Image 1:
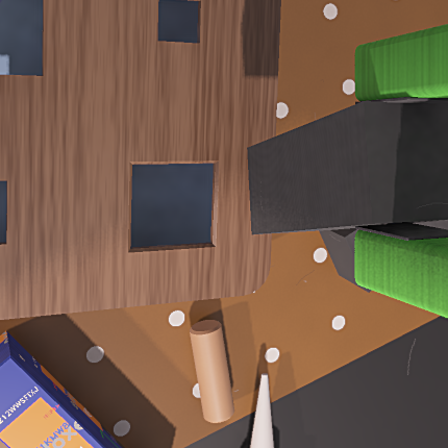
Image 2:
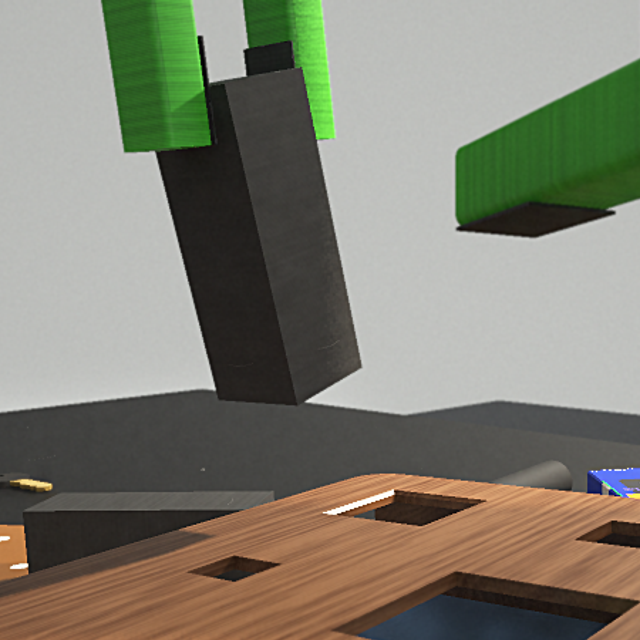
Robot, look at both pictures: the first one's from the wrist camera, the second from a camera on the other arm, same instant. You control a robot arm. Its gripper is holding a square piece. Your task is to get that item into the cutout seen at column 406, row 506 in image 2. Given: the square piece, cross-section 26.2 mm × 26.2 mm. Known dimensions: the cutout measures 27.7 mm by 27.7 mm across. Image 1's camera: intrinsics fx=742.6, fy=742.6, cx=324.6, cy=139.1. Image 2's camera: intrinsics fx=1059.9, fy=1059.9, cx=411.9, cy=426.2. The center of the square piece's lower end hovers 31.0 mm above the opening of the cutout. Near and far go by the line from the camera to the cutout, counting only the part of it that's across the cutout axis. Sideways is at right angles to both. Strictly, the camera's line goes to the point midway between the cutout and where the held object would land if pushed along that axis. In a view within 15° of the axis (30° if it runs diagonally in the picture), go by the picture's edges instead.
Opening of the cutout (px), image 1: (174, 205)
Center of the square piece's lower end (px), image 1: (289, 189)
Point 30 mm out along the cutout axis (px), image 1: (201, 224)
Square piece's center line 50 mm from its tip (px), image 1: (367, 172)
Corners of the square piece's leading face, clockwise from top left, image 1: (247, 147), (325, 147), (330, 230), (251, 234)
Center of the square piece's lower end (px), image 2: (291, 383)
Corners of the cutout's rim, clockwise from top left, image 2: (328, 512), (394, 490), (483, 500), (420, 525)
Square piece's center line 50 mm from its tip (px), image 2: (245, 185)
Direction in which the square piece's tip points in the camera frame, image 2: [0.17, 0.92, 0.35]
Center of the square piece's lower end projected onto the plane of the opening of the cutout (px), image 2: (297, 503)
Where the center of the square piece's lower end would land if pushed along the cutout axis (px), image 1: (253, 174)
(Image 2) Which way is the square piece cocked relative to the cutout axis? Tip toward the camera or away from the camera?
Away
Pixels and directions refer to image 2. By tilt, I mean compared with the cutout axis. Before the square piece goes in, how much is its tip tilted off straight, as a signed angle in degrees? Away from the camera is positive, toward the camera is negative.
+12°
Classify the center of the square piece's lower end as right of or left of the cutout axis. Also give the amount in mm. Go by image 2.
Left, 27.5 mm
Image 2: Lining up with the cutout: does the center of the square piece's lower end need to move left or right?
Right
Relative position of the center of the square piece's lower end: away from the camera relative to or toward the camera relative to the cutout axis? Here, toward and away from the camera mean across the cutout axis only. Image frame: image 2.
Away
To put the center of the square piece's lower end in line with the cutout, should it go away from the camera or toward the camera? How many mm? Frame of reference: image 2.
Toward, 9.7 mm
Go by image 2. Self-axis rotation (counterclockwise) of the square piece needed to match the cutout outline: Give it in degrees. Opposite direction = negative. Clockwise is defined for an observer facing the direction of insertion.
0
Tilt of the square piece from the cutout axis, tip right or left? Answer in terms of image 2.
Right
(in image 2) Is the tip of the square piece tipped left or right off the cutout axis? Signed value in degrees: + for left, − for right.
-9
